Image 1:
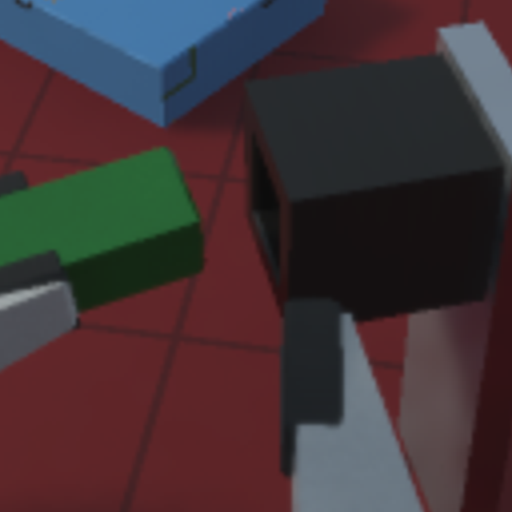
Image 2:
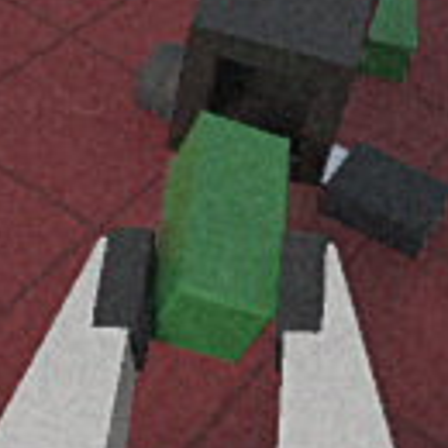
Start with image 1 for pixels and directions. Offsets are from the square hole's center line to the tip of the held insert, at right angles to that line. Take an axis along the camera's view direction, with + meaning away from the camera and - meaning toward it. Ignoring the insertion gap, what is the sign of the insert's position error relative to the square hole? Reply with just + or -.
+
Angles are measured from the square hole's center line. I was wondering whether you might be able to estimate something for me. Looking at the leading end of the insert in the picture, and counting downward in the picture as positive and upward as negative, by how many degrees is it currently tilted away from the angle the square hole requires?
-8°
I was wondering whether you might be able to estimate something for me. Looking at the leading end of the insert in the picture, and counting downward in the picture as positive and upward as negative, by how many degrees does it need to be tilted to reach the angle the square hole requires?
+8°
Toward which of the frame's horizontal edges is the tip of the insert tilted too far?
Toward the top edge
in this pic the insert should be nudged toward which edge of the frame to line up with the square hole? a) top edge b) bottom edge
b
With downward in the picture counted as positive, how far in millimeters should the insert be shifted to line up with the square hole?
+2 mm
